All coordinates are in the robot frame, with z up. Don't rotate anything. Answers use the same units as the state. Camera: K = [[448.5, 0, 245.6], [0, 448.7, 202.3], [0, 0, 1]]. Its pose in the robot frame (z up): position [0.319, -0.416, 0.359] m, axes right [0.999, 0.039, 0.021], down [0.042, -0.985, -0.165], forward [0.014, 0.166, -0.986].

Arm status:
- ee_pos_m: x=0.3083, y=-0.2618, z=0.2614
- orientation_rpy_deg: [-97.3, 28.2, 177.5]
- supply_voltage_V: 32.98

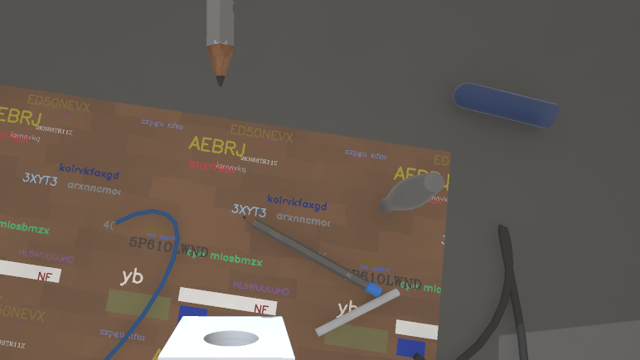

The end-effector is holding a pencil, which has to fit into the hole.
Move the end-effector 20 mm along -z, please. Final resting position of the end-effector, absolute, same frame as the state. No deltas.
x=0.3083, y=-0.2618, z=0.2414
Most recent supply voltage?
32.98 V
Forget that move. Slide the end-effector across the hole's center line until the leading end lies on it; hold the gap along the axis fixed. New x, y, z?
x=0.3115, y=-0.2616, z=0.2608
